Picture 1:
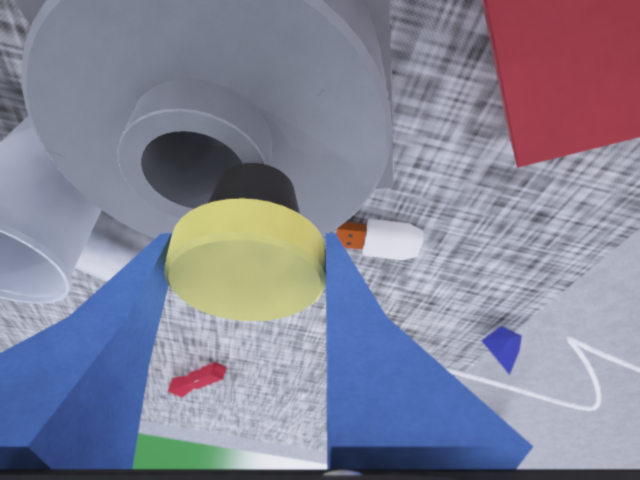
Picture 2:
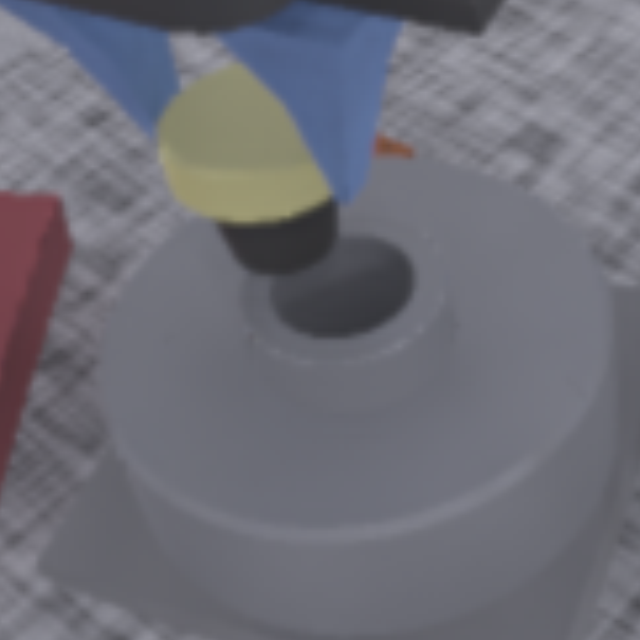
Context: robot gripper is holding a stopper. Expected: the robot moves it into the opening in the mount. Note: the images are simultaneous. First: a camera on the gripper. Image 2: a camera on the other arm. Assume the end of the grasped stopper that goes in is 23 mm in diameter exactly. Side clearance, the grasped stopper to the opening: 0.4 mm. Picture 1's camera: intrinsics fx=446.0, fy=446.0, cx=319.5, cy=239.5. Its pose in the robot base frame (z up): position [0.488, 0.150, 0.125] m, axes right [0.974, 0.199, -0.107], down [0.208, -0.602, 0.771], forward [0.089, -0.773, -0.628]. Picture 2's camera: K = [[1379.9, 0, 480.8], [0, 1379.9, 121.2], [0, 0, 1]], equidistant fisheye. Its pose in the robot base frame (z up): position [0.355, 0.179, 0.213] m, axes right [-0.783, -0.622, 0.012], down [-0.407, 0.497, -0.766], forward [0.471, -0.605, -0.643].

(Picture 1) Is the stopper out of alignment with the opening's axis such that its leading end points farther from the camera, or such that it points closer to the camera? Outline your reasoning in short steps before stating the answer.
If it were straight, the stopper would be seen about 44° from end-on
It's seen about 46° from end-on
Its rear end leans 46 - 44 = 2° farther from the camera, so its leading end points closer to the camera
Answer: closer
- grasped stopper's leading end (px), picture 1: (256, 191)
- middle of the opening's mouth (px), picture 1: (194, 173)
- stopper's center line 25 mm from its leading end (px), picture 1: (246, 280)
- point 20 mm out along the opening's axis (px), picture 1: (177, 239)
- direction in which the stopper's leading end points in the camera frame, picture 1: [-0.01, -0.79, 0.61]
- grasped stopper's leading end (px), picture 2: (283, 239)
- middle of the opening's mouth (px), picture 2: (342, 284)
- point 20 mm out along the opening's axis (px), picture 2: (321, 191)
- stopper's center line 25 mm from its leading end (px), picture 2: (256, 117)
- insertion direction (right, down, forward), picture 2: [0.09, 0.78, 0.61]
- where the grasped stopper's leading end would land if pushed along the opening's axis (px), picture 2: (285, 245)
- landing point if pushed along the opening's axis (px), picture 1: (256, 187)
